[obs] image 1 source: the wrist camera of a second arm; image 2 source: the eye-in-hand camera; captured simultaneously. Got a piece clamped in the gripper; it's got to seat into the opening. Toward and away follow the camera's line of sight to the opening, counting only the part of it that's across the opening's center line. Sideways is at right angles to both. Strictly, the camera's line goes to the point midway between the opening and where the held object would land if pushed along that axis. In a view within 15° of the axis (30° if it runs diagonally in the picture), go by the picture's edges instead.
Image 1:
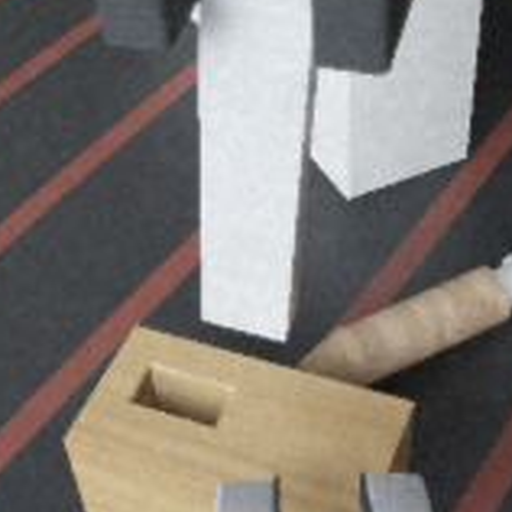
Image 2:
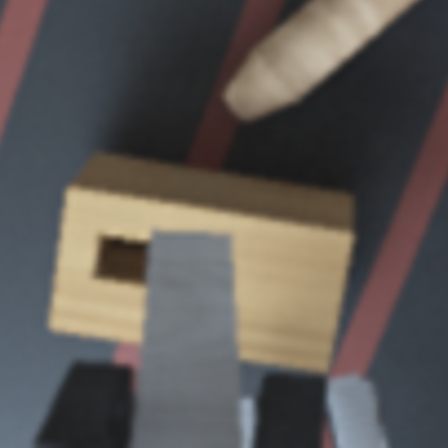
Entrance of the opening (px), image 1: (181, 394)
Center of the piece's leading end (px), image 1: (249, 315)
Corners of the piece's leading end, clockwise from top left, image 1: (215, 289), (296, 311), (285, 341), (202, 319)
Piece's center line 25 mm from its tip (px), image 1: (254, 192)
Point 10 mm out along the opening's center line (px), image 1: (174, 349)
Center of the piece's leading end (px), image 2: (190, 248)
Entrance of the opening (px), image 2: (140, 261)
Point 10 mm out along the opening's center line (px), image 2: (130, 281)
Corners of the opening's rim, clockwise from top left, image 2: (99, 233), (186, 247), (179, 289), (94, 276)
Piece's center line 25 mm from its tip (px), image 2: (189, 320)
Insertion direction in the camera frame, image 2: [-0.03, -0.23, 0.97]
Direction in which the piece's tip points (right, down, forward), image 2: [-0.13, -0.32, 0.94]
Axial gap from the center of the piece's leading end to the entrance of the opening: 12.3 mm
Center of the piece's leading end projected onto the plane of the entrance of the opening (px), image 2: (199, 224)
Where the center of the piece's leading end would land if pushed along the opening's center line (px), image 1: (254, 372)

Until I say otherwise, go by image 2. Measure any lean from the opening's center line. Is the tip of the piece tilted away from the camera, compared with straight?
No

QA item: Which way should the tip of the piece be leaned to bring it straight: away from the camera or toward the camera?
The tip should be leaned 3° away from the camera.

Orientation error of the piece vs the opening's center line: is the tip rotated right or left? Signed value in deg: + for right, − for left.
-7

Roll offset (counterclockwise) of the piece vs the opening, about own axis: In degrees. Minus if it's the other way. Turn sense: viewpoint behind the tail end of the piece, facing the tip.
5

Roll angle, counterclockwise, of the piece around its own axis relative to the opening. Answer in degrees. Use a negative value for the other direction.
5

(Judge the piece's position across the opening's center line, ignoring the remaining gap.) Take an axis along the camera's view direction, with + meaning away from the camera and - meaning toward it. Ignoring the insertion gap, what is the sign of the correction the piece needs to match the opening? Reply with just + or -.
+

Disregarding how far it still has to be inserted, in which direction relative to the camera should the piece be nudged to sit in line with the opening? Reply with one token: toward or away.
away

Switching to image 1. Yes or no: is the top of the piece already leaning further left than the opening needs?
no

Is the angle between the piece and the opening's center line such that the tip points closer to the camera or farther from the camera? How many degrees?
7° farther

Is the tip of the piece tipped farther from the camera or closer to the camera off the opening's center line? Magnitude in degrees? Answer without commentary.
7° farther
